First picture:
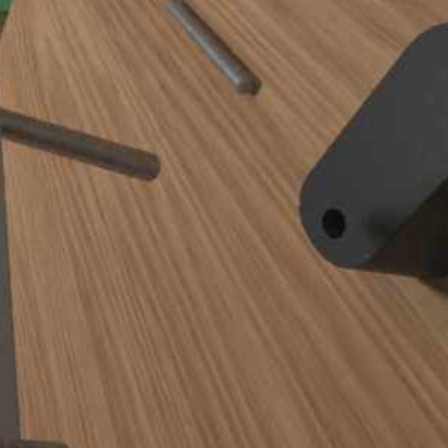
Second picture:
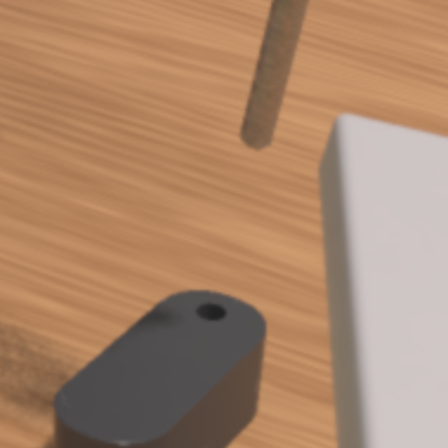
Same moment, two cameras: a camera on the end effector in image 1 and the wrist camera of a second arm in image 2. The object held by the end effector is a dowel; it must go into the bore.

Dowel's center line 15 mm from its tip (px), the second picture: (271,75)
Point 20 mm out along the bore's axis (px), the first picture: (255,212)
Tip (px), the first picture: (155,169)
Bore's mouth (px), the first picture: (333,223)

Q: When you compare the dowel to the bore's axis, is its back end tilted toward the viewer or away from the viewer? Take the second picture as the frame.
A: Toward

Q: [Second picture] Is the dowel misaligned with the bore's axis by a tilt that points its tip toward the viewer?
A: No

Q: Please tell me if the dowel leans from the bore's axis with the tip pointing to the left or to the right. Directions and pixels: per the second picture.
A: Left

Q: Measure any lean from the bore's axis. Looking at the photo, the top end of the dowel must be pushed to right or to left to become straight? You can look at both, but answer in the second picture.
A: left
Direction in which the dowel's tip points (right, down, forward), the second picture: [-0.21, 0.66, 0.72]
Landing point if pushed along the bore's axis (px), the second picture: (236,326)
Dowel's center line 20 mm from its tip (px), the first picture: (70,143)
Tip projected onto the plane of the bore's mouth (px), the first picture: (321,195)
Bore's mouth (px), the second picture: (211,312)
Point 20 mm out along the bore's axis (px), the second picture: (218,229)
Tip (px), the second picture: (254,142)

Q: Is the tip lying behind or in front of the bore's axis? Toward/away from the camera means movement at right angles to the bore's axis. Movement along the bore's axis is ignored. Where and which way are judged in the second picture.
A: In front

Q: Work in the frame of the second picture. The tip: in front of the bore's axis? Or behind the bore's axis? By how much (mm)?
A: 4.6 mm in front
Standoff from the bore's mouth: 42.6 mm

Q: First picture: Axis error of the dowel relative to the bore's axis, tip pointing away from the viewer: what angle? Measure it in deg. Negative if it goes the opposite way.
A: -5

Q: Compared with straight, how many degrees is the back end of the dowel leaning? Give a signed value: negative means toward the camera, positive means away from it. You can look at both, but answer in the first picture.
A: +5°
